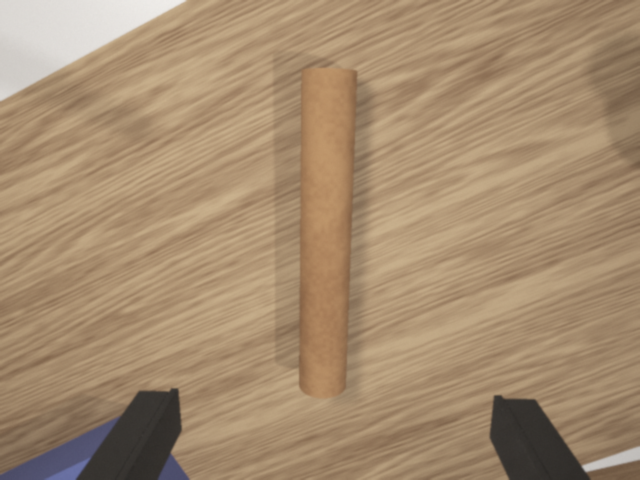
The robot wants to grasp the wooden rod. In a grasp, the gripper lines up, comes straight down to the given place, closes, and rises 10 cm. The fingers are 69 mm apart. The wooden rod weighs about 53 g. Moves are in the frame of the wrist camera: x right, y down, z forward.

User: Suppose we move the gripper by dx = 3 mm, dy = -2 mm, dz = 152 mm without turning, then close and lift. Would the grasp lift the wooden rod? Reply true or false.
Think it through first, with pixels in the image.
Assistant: Open fingertips: [268, 305] and [394, 307]
Their height above the table: 7 mm
Way in: clear.
The fingers overlap it by 19 mm from their tips.
Width at the pads: 25 mm
Once gripped, the pads press on it head-on.
Weight: about 53 g
Center of mass: [325, 241], 38 mm horizontally from the middle of where it's gripped
The pads can hold that.
Answer: true

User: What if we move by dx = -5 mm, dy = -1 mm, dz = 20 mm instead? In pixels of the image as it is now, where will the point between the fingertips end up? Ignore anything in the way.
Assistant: [312, 380]

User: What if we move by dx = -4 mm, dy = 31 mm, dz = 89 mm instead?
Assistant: [318, 409]
